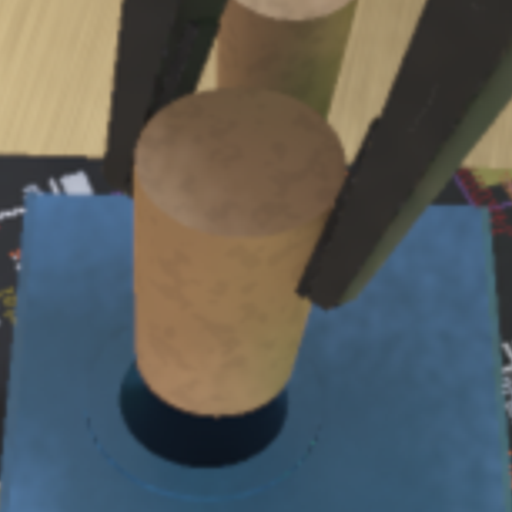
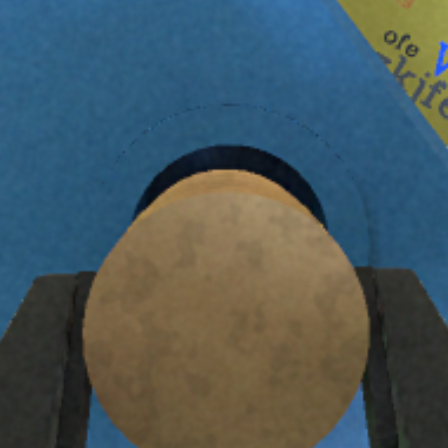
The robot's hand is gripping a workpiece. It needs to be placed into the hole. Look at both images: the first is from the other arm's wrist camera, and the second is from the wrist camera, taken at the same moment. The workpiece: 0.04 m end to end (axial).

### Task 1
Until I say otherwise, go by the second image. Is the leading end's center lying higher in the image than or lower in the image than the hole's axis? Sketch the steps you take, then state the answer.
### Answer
Leading end at (225, 265), hole at (229, 244)
Gap along the axis ≈ 11.2 mm
Pushed straight in, it lands at (226, 251)
Its miss has a component of 6.8 px down in the image
Scale that way ≈ 7.18 px/mm
Offset = 6.8 / 7.18 = 0.9 mm
Final answer: Lower

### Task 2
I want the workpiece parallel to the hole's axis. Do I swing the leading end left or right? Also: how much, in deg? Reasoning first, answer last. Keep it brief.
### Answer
Leading end at (225, 265)
30 mm back along its center line: (226, 313)
If it were straight, that would be at (223, 310)
The difference has a component of 2.4 px right
At about 9.13 px/mm, that's 2.4 / 9.13 = 0.3 mm
Its tail end leans asin(0.3 / 30) = 1° that way, so its leading end points left
Final answer: 1° right
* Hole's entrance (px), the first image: (203, 399)
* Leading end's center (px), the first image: (214, 353)
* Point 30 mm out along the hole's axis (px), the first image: (219, 272)
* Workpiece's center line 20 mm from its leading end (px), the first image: (226, 263)
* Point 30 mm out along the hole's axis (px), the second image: (228, 283)
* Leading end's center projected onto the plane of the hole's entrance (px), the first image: (208, 397)
